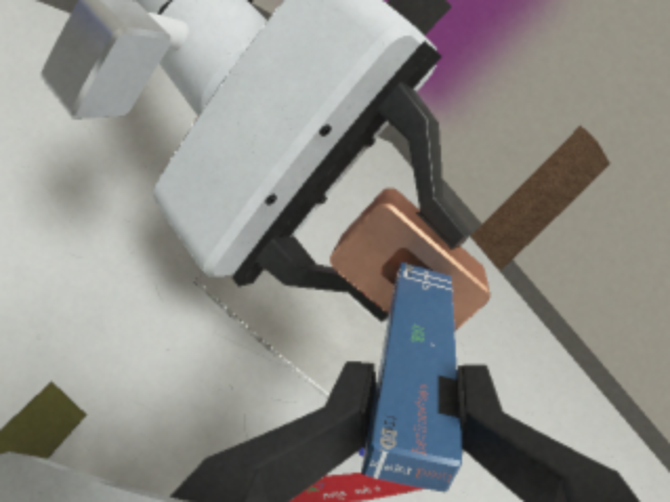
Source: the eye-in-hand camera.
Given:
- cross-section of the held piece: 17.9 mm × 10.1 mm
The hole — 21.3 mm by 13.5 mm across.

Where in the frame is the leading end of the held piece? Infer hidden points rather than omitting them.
(422, 281)

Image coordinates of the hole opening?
(413, 277)

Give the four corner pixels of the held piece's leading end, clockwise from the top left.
(402, 263), (449, 276), (441, 297), (396, 285)

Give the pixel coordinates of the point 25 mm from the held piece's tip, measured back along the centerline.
(420, 317)

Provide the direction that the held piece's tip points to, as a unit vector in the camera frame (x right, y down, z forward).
[0.00, -0.26, 0.97]

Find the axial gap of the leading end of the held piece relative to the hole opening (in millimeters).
0.6

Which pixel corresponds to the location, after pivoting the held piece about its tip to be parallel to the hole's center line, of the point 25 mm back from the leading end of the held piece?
(420, 316)

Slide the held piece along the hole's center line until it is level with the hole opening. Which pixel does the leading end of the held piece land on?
(422, 280)

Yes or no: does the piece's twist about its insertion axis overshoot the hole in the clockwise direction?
No

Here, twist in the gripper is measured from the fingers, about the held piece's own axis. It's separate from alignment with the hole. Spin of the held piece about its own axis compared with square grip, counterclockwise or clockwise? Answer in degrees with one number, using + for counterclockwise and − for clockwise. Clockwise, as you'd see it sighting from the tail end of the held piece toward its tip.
-16

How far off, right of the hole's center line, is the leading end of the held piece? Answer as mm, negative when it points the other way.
3.4

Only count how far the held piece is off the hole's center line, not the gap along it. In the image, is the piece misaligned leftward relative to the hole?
No
